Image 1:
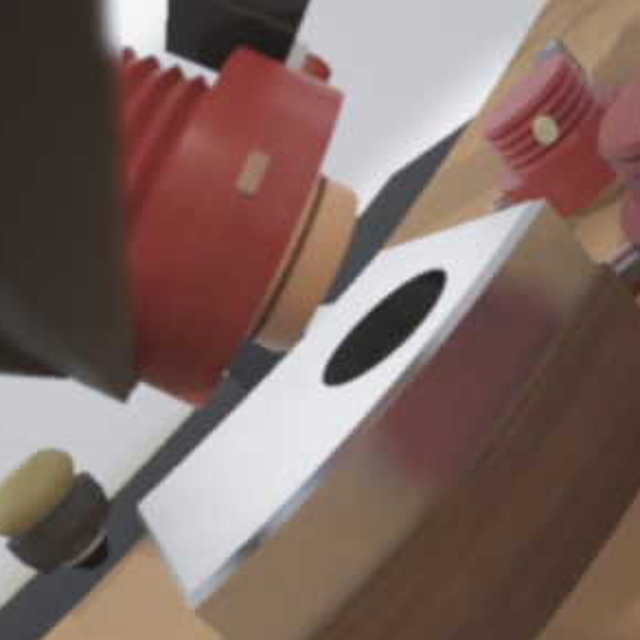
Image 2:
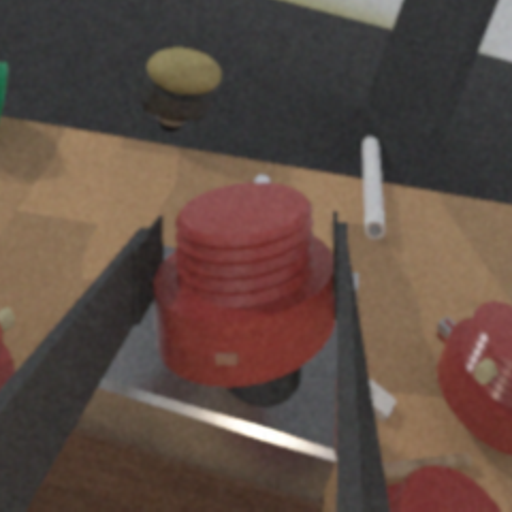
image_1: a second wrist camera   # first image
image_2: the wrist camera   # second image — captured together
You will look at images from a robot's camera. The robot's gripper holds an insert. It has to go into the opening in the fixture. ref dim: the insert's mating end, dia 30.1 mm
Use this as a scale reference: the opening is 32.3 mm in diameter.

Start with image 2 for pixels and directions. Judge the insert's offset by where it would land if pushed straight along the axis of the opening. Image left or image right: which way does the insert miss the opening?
Image left
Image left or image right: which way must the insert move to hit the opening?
Image right
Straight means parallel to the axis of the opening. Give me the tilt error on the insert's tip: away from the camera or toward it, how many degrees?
Toward the camera, 8°
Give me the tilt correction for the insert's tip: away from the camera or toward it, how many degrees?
Away from the camera, 8°
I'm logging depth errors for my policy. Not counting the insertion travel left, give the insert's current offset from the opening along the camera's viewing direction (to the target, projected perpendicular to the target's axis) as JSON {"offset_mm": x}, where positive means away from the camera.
{"offset_mm": -14.4}
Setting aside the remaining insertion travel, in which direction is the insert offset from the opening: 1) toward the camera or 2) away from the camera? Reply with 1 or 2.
1
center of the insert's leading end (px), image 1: (321, 273)
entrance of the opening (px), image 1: (383, 326)
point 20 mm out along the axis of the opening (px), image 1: (315, 252)
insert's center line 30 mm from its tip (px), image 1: (160, 200)
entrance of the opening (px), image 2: (259, 362)
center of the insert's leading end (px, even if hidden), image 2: (248, 346)
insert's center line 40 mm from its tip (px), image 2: (245, 227)
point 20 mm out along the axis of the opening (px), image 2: (275, 317)
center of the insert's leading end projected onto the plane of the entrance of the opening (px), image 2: (232, 392)
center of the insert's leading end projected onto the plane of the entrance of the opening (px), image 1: (394, 351)
